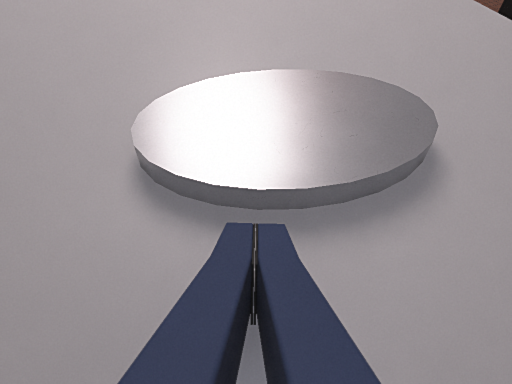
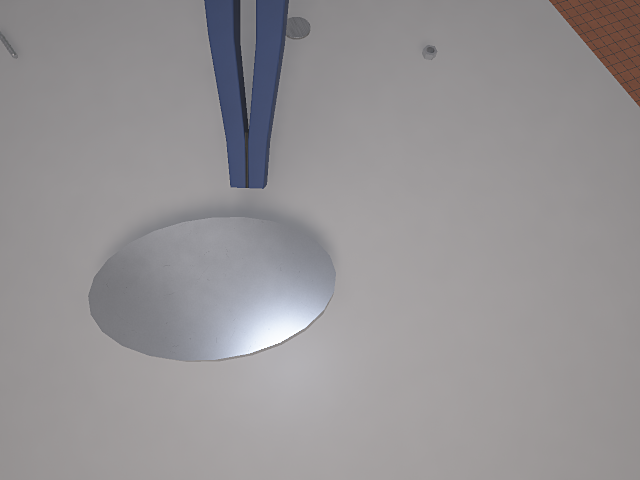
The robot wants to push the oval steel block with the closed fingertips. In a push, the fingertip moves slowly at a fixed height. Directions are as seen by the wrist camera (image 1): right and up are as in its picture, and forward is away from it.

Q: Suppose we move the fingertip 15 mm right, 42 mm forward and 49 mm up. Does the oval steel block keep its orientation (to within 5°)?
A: Yes.
